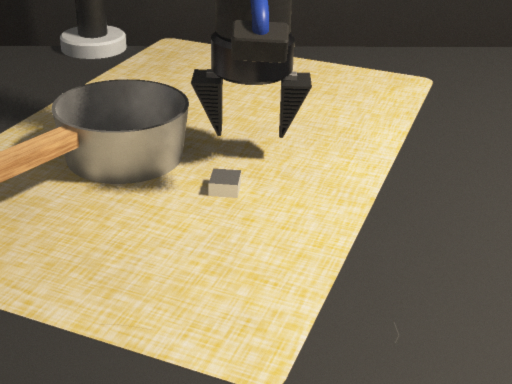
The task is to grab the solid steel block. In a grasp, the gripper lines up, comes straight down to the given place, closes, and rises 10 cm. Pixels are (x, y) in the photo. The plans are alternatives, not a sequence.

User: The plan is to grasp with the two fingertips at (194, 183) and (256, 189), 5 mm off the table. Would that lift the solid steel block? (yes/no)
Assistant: yes

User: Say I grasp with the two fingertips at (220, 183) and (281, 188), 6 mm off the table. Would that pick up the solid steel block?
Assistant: No.

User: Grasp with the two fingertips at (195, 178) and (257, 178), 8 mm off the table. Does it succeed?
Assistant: Yes.
